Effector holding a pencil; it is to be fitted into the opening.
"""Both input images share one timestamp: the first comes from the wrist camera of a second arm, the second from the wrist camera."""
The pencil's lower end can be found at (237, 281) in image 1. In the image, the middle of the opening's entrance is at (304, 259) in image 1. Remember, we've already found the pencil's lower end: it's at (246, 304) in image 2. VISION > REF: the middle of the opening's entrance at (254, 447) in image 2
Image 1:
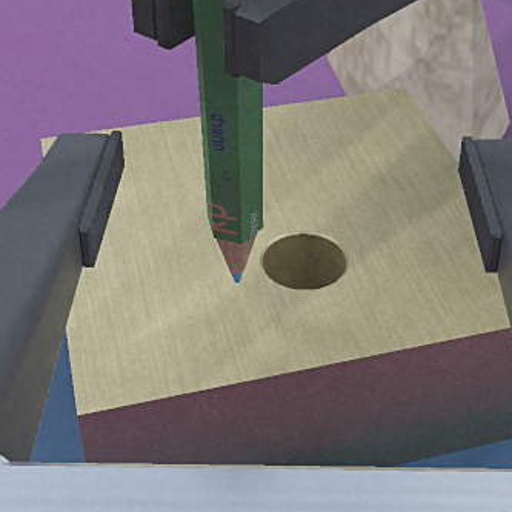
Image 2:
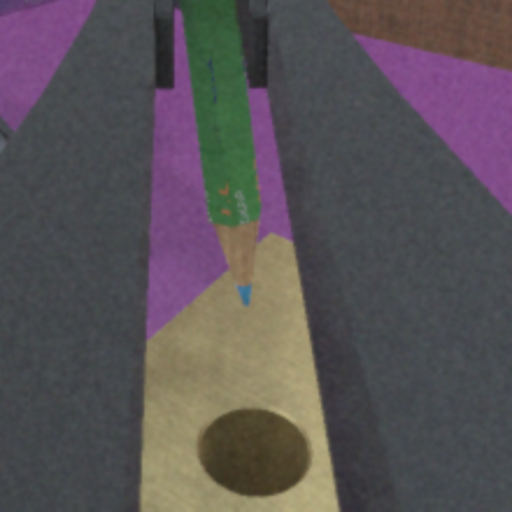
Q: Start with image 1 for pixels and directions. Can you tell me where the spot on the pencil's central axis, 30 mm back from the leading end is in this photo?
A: (232, 138)

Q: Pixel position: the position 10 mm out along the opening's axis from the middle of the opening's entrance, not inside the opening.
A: (305, 211)

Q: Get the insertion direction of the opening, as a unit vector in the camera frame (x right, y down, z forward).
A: [-0.02, 0.80, 0.60]

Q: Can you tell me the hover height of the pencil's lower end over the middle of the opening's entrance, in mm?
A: 8 mm

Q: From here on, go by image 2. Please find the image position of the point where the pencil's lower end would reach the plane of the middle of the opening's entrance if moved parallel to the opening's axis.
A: (245, 349)

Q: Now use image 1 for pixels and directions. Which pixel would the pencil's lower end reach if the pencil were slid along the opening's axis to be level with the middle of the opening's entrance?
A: (238, 319)

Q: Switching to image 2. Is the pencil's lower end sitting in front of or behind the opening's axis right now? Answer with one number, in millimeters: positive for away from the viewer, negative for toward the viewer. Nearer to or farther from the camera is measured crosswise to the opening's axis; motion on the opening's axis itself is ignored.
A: 17

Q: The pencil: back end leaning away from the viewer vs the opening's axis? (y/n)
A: yes

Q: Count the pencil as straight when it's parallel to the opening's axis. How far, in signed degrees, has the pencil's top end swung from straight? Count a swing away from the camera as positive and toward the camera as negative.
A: +8°
